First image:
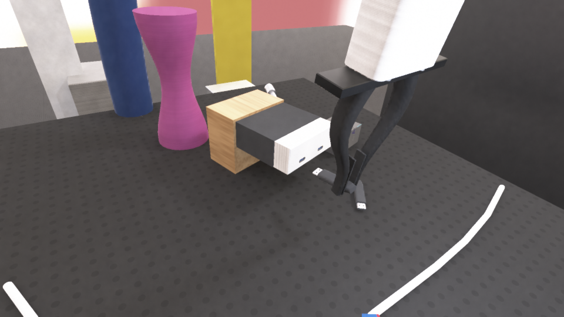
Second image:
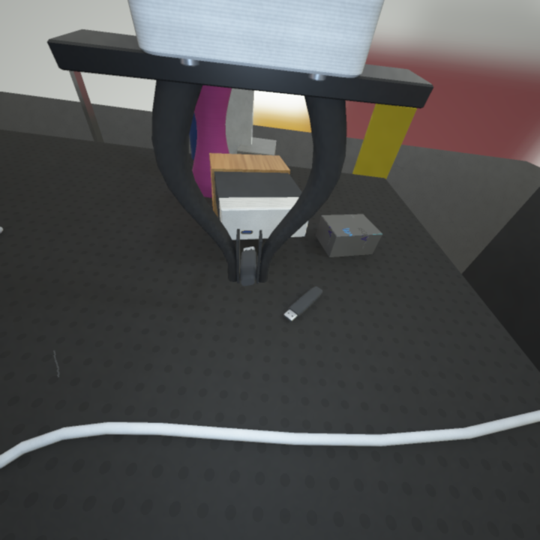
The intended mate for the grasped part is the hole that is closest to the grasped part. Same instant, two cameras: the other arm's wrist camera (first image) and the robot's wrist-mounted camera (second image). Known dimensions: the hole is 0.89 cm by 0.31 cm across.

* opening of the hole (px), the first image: [302, 159]
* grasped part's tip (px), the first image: [315, 170]
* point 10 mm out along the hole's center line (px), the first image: [310, 164]
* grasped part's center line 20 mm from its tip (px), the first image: [332, 179]
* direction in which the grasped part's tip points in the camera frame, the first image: [-0.62, -0.32, 0.72]
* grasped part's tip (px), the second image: [248, 248]
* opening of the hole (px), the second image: [246, 232]
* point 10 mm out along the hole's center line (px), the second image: [249, 239]
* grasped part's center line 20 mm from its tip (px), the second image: [248, 262]
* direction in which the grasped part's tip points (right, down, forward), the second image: [-0.06, -0.55, 0.83]
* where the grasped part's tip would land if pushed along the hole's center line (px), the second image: [245, 236]
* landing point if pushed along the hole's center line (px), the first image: [301, 163]
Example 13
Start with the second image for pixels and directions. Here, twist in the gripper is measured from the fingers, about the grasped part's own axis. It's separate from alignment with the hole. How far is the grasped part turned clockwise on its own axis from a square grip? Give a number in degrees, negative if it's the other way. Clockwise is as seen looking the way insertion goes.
-15
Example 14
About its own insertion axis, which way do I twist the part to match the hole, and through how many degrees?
Clockwise, through 15 degrees.
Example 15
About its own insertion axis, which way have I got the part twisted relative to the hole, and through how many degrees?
Counterclockwise, through 15 degrees.
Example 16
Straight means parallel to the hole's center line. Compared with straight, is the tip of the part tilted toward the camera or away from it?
The tip is tilted 12° away from the camera.
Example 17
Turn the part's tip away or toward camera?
toward
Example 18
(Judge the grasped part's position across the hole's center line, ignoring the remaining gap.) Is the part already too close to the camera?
No
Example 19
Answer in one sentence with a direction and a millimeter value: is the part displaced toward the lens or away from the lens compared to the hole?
It is displaced 3.1 mm away from the lens.
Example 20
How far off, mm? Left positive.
1.8 mm
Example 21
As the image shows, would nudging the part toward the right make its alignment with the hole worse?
No
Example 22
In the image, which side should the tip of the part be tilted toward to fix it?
Left
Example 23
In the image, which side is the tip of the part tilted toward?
Right
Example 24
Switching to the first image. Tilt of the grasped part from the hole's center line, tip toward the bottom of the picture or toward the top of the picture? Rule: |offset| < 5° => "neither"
neither
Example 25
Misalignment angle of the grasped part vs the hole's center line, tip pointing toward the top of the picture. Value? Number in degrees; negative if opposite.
-1
